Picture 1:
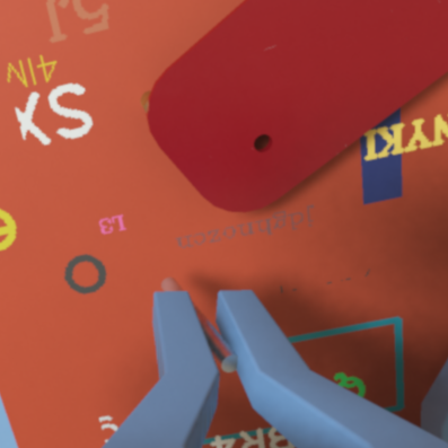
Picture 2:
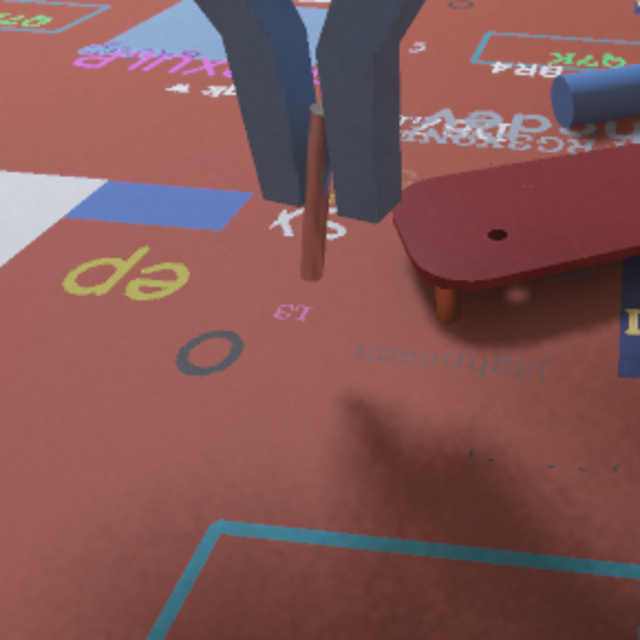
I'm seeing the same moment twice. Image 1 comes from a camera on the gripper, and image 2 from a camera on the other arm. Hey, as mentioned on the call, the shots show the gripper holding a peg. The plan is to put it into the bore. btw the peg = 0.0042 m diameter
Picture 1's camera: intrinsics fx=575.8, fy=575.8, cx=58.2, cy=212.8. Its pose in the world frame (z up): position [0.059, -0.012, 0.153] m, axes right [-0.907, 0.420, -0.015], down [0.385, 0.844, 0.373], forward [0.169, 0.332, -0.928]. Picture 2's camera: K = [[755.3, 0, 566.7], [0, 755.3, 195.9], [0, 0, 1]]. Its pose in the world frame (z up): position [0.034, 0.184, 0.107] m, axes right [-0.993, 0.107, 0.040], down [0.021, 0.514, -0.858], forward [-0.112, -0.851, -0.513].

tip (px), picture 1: (168, 284)
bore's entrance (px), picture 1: (263, 143)
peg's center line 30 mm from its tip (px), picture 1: (219, 348)
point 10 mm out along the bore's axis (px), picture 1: (276, 154)
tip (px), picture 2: (311, 274)
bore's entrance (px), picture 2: (497, 234)
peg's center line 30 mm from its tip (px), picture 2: (321, 137)
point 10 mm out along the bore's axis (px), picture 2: (497, 196)
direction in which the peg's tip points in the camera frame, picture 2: [-0.23, 0.81, 0.54]
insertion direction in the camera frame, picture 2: [-0.04, 0.86, 0.51]
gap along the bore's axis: 8 mm
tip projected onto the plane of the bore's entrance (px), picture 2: (316, 306)
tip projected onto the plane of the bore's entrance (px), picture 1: (164, 270)
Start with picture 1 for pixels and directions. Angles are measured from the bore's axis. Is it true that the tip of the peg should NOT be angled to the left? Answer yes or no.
yes
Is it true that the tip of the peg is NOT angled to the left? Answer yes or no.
no
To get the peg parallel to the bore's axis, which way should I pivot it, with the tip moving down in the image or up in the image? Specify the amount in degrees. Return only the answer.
up, 1°
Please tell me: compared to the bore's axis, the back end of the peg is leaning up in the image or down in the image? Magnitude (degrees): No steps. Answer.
up, 1°
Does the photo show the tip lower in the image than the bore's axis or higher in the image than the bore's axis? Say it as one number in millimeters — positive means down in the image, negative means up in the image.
36
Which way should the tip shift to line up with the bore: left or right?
right
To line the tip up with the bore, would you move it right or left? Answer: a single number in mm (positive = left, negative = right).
-22
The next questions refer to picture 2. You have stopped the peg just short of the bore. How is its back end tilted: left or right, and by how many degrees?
Right, 10°
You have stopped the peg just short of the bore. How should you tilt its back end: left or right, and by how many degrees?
Left, 10°
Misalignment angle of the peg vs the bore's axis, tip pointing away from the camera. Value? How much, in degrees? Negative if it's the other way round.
5
